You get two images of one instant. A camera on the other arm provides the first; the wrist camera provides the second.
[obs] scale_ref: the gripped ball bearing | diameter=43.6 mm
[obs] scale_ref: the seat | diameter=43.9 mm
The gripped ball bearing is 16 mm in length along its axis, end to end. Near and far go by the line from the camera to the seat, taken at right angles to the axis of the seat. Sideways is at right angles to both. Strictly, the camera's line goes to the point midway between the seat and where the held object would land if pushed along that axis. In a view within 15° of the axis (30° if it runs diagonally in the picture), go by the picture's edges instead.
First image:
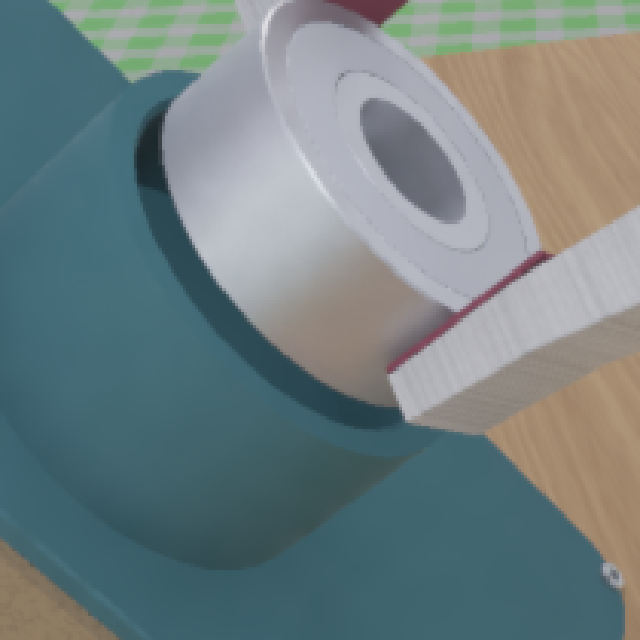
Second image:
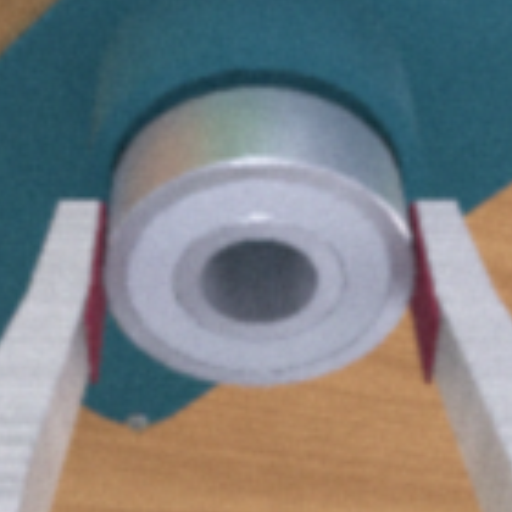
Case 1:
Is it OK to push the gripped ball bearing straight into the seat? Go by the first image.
Yes. It's lined up and straight, so guide it straight in.
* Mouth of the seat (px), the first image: (294,260)
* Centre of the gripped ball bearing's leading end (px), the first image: (314,243)
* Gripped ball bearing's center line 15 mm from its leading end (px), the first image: (407,166)
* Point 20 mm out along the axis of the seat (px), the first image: (418,157)
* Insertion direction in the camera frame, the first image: [-0.74, 0.51, 0.44]
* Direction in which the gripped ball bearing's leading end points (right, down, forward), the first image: [-0.74, 0.51, 0.44]
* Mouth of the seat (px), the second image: (255,190)
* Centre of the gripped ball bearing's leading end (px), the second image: (255,204)
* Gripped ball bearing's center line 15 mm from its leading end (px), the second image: (258,277)
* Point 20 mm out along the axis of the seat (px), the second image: (259,285)
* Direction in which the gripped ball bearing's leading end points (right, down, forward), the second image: [0.00, -0.54, 0.84]
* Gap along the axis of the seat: 3 mm
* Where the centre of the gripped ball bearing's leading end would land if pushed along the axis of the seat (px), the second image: (255,190)
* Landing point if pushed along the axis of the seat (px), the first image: (294,260)
